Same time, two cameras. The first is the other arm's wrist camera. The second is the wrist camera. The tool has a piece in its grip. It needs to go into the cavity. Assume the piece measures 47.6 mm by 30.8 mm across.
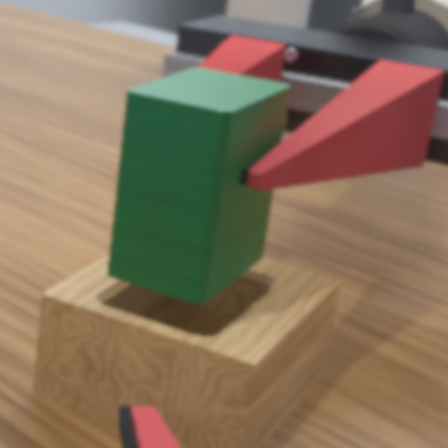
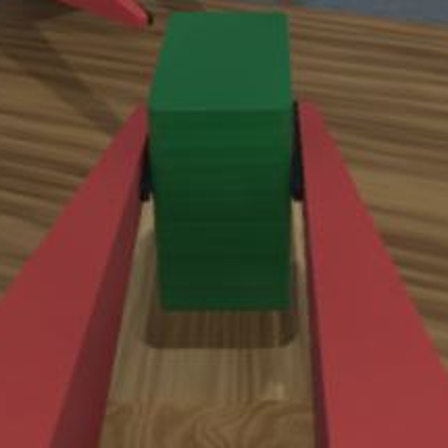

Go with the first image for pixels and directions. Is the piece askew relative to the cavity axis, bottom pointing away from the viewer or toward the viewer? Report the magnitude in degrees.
Away, 0.2°

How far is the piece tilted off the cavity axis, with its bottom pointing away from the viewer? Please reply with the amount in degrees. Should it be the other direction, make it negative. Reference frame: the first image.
+0.2
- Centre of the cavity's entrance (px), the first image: (190,289)
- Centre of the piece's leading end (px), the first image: (187,266)
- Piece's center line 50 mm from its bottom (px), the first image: (209,103)
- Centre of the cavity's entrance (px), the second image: (222,261)
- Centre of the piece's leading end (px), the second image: (228,240)
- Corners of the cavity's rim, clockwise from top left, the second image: (166,198), (286,197), (291,342), (140,342)
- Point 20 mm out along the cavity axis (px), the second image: (220,199)
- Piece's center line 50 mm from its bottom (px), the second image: (224,71)
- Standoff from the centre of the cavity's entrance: 7.1 mm
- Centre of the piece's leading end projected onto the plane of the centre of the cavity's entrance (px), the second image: (229,261)
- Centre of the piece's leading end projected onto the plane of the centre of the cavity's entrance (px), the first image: (184,287)
